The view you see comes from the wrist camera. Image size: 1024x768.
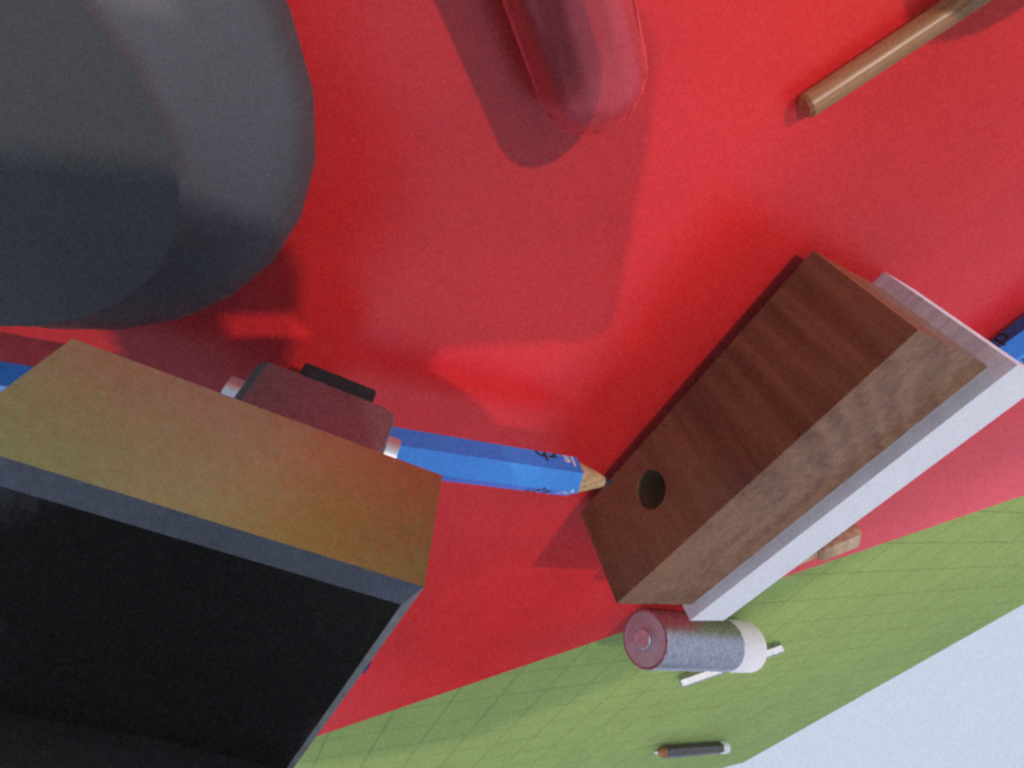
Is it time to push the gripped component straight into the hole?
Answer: Yes. It's lined up and straight, so slide it straight in.

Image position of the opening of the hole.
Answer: [650, 489]

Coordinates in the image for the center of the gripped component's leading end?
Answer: [611, 482]

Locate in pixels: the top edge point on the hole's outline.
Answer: [652, 469]

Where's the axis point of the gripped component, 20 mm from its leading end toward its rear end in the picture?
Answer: [536, 471]

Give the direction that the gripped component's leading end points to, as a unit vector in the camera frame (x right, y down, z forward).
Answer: [0.86, 0.20, 0.48]

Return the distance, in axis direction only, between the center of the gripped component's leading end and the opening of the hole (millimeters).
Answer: 12

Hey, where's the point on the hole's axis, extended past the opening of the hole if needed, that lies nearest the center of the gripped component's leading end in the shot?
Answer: [612, 483]

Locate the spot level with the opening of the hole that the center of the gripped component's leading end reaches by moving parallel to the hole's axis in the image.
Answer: [650, 488]

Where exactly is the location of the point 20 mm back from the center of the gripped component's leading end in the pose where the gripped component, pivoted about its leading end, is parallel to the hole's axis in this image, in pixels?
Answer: [537, 471]

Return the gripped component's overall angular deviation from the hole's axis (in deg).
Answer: 0.6
